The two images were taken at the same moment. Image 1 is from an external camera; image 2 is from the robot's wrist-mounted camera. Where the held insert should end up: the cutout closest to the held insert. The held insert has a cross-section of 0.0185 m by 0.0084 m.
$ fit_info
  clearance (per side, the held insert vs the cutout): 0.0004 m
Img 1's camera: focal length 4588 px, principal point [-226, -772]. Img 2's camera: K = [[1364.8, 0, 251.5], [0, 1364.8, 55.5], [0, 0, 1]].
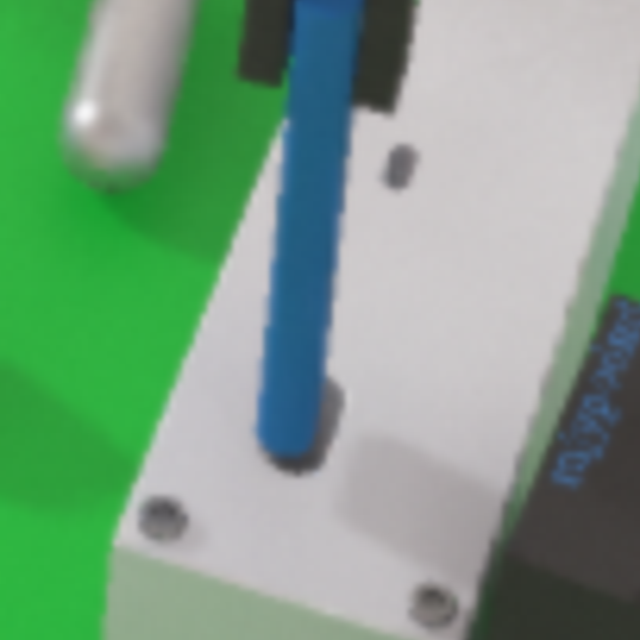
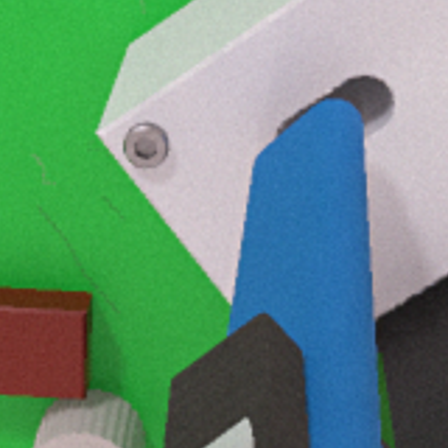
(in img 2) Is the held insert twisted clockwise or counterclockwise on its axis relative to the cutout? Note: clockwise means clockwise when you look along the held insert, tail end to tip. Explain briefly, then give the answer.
Across its tip, its midline runs from [260, 187] to [355, 108]
Matched to the cutout, that would run from [255, 181] to [360, 114]
So it's rolled about 7° counterclockwise
Answer: Counterclockwise

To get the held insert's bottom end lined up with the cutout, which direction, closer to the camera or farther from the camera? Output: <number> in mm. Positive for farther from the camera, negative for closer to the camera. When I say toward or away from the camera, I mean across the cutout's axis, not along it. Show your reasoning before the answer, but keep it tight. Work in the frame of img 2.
Img 2: tip at [307, 148], cutout at [335, 124]
Img 1: tip at [290, 403], cutout at [305, 420]
Let g be the gap along the axis, d the offset away from img 2's camera, and s the offset to the right in img 2
s ≈ -4.4 mm
In img 2 it looks 2.9 mm out along the axis: 0.34 g + 0.94 d + 0.03 s = 2.9
In img 1 it looks 2.1 mm out along the axis: 0.64 g - 0.49 d + 0.59 s = 2.1
Solving: g = 7.7 mm, d = 0.4 mm
Answer: -0.4

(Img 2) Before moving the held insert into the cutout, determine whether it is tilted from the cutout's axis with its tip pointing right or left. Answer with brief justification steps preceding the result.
Tip at [307, 148]
50 mm back along its center line: [298, 315]
If it were straight, that would be at [316, 310]
The difference has a component of 18.4 px left
At about 9.17 px/mm, that's 18.4 / 9.17 = 2.0 mm
Its tail end leans asin(2.0 / 50) = 2° that way, so its tip points right
Answer: Right

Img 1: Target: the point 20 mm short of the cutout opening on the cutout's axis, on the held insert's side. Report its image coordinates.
[318, 327]

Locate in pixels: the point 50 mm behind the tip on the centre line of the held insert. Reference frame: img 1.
[314, 169]

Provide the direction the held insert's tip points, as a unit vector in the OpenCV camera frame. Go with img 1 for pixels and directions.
[0.00, 0.79, 0.61]

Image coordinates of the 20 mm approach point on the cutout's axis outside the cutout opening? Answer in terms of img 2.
[341, 174]

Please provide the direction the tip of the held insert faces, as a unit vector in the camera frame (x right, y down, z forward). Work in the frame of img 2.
[0.06, -0.30, 0.95]

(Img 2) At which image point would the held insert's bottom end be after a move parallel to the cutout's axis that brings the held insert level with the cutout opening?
[306, 130]

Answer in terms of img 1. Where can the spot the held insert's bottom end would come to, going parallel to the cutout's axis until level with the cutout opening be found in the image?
[285, 438]
